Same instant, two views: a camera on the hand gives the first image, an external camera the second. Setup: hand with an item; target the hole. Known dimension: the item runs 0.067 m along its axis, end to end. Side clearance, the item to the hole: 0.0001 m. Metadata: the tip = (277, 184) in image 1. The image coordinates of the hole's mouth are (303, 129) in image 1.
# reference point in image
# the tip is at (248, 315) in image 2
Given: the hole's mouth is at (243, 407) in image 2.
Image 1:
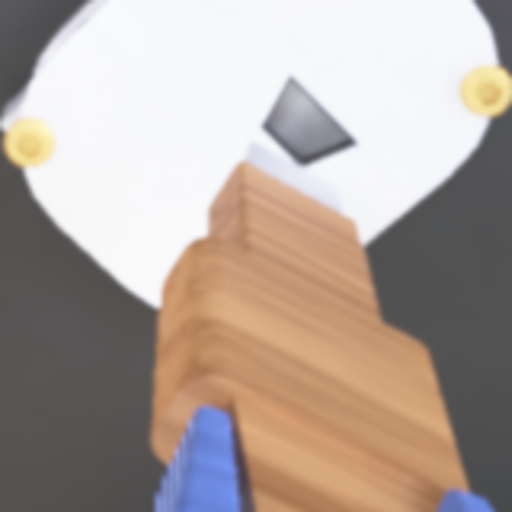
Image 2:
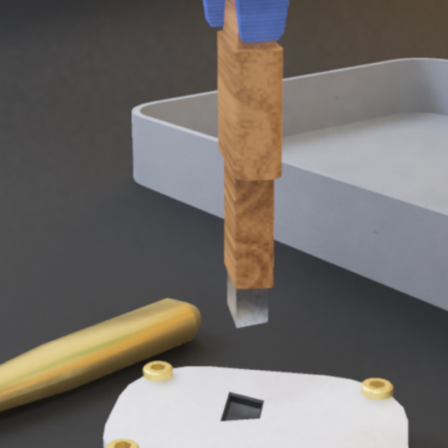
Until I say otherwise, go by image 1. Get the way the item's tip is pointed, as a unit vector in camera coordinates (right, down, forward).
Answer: [0.03, -0.39, 0.92]
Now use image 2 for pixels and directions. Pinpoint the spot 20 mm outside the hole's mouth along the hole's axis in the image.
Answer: (243, 308)
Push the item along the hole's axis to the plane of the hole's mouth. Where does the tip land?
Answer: (247, 419)
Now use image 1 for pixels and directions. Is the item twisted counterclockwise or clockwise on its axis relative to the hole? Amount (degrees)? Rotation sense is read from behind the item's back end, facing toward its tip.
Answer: counterclockwise, 16°
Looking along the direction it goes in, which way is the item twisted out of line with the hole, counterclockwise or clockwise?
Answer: It's twisted 16° counterclockwise out of line.
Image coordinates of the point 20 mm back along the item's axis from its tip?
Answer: (289, 278)
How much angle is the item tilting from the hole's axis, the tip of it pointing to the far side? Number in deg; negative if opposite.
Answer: 0
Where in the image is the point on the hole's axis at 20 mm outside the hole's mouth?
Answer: (316, 202)
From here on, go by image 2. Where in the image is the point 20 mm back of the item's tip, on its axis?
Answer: (248, 207)
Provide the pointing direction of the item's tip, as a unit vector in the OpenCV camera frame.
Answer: [0.04, 0.95, 0.30]
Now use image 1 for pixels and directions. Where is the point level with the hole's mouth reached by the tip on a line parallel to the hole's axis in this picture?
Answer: (268, 111)
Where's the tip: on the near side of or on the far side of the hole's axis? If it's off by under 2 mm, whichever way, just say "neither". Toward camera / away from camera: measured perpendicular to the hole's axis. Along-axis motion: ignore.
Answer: near side
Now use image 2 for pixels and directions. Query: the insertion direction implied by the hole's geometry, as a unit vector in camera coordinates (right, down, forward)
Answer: [0.04, 0.95, 0.30]
